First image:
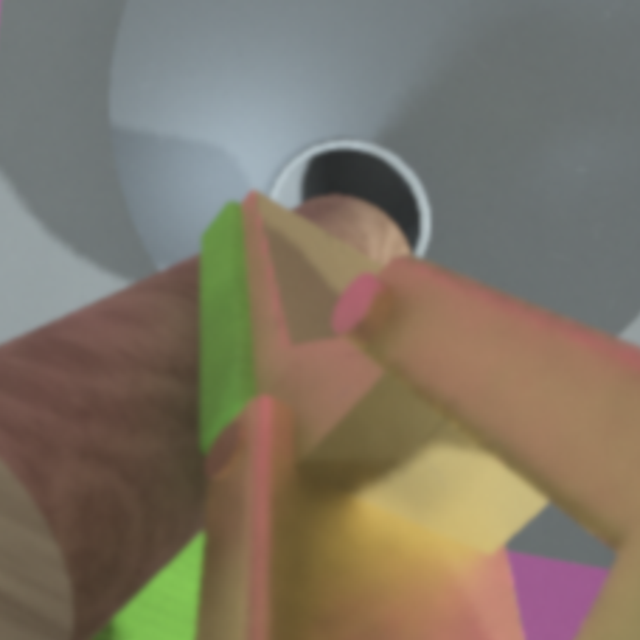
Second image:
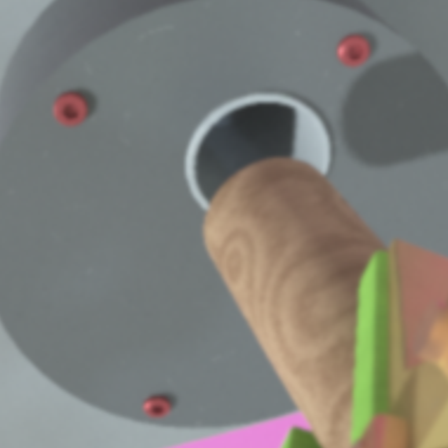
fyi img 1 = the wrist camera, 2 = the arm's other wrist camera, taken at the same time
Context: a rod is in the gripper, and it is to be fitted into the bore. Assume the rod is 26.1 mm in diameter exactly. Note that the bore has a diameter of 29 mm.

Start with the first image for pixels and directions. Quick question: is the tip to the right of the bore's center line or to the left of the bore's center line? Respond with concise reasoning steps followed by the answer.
Tip at x=337, y=272, bore at x=345, y=222
Gap along the axis ≈ 24.3 mm
Pushed straight in, it lands at x=363, y=235
Its miss has a component of 17.5 px right
Scale that way ≈ 5.17 px/mm
Offset = 17.5 / 5.17 = 3.4 mm
=> Right
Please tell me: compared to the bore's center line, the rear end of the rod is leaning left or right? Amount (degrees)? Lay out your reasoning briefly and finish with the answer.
Tip at x=337, y=272
50 mm back along its center line: x=207, y=368
If it were straight, that would be at x=252, y=392
The difference has a component of 45.7 px left
At about 8.16 px/mm, that's 45.7 / 8.16 = 5.6 mm
Its rear end leans asin(5.6 / 50) = 6° that way, so its tip points right
=> 6° left
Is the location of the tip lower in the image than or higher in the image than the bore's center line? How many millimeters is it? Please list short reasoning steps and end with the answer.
Tip at x=337, y=272, bore at x=345, y=222
Gap along the axis ≈ 24.3 mm
Pushed straight in, it lands at x=363, y=235
Its miss has a component of 12.2 px toward the bottom of the picture
Scale that way ≈ 5.07 px/mm
Offset = 12.2 / 5.07 = 2.4 mm
=> 2.4 mm lower
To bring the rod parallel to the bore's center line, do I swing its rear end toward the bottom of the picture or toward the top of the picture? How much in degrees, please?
3° down
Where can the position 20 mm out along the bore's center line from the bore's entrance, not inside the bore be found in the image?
x=323, y=250
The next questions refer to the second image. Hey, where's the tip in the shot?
x=270, y=219
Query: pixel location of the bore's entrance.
x=260, y=162
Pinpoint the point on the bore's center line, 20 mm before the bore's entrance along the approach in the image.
x=284, y=211
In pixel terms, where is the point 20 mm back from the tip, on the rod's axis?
x=313, y=281
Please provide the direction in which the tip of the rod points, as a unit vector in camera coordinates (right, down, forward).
[-0.48, -0.44, 0.76]
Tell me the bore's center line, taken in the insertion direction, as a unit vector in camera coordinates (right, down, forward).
[-0.38, -0.45, 0.81]
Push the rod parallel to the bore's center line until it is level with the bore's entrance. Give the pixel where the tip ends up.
x=242, y=159
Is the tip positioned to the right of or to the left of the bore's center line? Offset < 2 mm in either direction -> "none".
Left
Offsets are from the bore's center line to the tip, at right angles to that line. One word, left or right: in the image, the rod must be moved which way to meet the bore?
right
